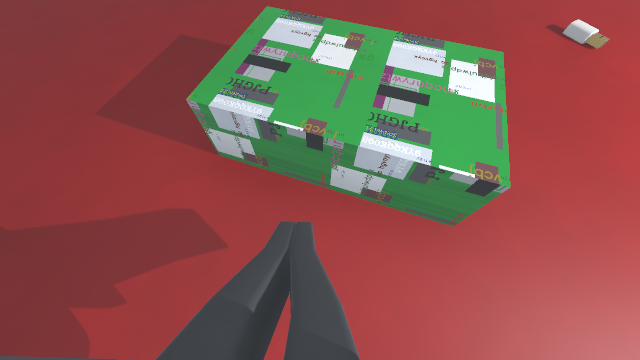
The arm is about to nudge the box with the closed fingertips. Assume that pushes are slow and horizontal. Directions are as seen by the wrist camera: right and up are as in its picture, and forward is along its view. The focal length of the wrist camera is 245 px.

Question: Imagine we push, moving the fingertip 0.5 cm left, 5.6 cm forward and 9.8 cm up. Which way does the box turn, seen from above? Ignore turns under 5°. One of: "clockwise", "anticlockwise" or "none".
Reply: clockwise

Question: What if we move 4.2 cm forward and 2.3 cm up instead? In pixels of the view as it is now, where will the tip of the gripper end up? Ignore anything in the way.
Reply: (302, 186)

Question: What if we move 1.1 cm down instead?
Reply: (295, 267)
